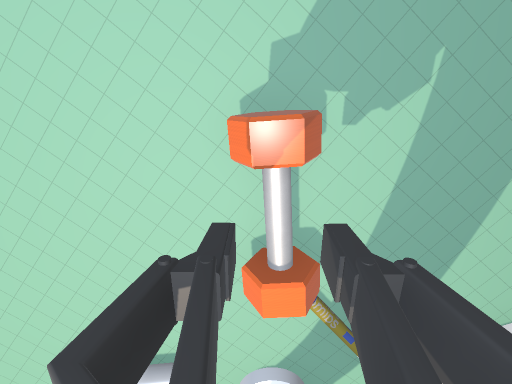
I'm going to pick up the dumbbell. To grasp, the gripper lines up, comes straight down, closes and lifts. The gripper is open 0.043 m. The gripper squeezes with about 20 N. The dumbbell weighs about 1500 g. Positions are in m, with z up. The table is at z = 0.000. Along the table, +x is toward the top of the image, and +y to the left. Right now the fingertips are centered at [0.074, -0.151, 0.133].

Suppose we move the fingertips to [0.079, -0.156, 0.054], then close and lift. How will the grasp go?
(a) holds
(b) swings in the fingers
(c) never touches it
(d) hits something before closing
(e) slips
c

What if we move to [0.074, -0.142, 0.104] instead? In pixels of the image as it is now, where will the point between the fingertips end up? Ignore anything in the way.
[259, 218]
